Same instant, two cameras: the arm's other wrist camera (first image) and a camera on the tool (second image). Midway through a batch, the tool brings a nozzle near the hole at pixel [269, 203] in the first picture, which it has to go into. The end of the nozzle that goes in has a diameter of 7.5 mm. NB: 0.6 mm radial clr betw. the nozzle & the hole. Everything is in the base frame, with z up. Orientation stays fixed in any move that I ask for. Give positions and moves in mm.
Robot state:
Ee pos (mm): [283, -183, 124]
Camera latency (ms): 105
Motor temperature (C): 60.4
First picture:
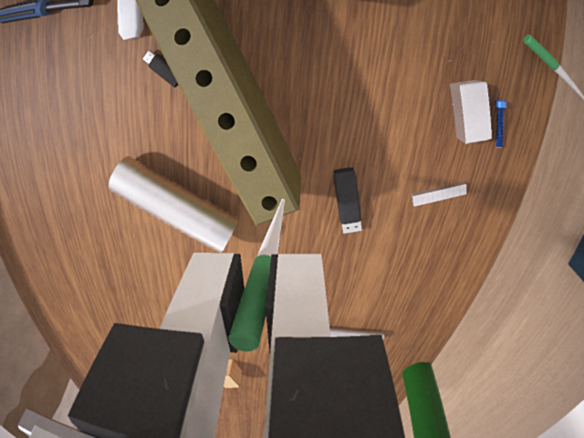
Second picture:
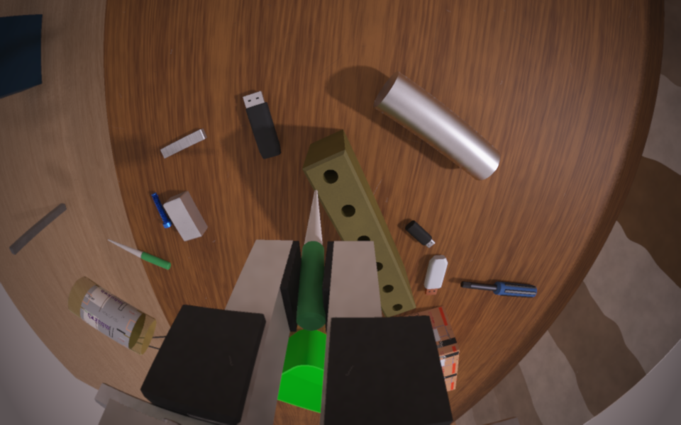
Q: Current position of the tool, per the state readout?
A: [283, -183, 124]

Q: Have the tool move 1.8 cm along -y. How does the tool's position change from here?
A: [0, -18, 0]
